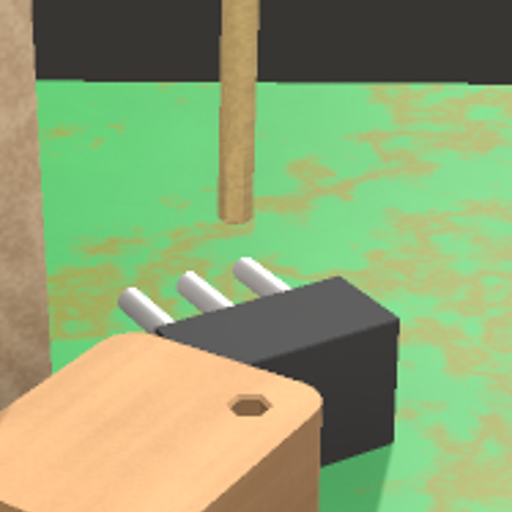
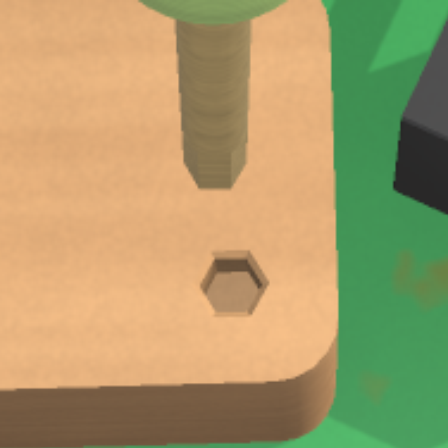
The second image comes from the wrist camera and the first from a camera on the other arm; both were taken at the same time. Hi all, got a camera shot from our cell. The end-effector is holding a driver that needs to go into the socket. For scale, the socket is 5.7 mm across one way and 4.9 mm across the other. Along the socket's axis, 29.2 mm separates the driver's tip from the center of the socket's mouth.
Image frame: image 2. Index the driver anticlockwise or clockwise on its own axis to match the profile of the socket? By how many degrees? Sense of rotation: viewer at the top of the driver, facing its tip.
2° anticlockwise
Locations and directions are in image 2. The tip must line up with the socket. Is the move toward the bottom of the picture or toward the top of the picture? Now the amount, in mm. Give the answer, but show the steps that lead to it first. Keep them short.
Tip at (215, 163), socket at (230, 283)
Gap along the axis ≈ 29.2 mm
Pushed straight in, it lands at (230, 256)
Its miss has a component of 27.4 px toward the top of the picture
Scale that way ≈ 10.83 px/mm
Offset = 27.4 / 10.83 = 2.5 mm
=> 2.5 mm down
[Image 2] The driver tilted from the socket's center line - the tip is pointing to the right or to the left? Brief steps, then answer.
Tip at (215, 163)
30 mm back along its center line: (213, 27)
If it were straight, that would be at (192, 29)
The difference has a component of 20.7 px to the right
At about 15.65 px/mm, that's 20.7 / 15.65 = 1.3 mm
Its top leans asin(1.3 / 30) = 2° that way, so its tip points to the left
=> left
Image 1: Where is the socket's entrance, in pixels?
(249, 405)
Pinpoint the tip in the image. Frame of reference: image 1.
(235, 219)
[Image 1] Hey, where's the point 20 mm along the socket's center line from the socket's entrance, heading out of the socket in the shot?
(250, 283)
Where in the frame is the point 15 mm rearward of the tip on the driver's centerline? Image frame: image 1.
(237, 117)
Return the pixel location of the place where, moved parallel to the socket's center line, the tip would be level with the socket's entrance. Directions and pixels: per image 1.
(234, 400)
